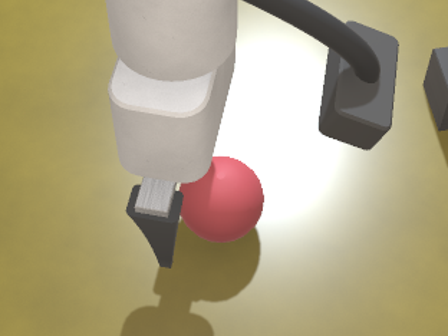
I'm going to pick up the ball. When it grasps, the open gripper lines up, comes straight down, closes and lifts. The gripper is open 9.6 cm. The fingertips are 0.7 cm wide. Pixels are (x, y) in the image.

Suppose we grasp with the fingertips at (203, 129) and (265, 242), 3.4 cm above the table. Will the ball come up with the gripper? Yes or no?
Yes
